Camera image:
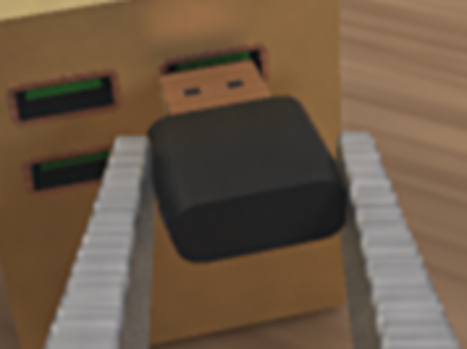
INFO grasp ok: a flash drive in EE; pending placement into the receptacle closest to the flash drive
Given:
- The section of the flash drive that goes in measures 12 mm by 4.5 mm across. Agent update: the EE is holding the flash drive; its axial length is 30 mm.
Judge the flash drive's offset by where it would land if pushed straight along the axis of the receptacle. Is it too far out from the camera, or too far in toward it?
Too far in toward the camera, 1.3 mm.
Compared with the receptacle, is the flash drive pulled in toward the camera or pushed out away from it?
Pulled in
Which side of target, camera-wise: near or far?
Near.
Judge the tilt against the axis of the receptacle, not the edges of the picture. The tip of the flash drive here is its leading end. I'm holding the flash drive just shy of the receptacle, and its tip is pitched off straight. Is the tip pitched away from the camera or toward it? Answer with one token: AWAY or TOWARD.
AWAY
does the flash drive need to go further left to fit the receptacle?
no
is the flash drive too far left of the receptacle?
yes
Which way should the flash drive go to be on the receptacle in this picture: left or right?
right
